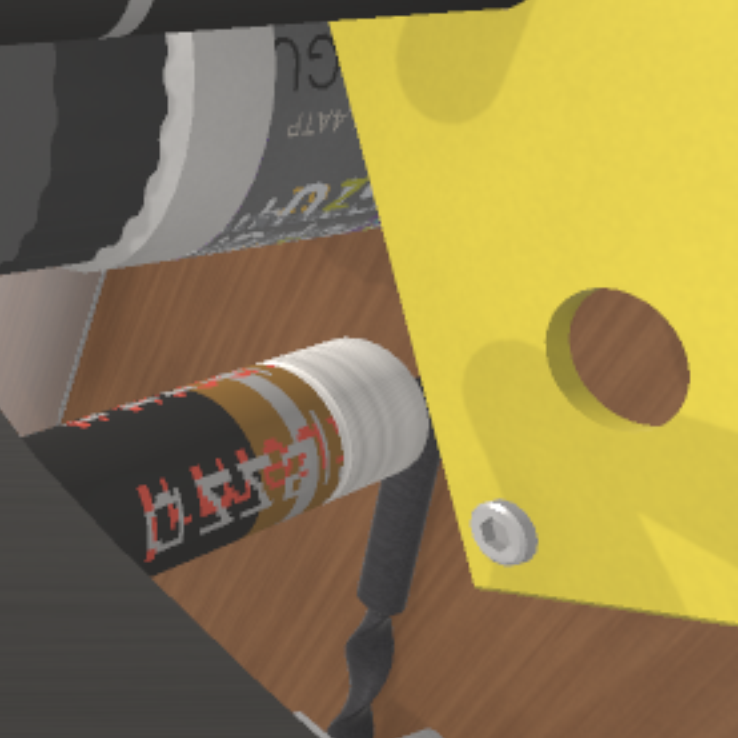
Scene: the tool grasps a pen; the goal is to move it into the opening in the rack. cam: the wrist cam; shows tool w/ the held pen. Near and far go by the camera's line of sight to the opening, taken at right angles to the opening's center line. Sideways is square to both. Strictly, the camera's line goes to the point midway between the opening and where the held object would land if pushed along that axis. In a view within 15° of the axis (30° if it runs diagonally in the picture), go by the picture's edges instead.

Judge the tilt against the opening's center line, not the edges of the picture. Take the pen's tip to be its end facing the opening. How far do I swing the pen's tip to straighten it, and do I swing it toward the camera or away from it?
9.2°, toward the camera
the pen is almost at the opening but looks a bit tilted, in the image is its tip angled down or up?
its tip is angled up.
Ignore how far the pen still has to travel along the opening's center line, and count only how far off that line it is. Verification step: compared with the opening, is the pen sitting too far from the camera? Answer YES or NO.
YES
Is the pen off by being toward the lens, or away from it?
Away from the lens, 7.1 mm.
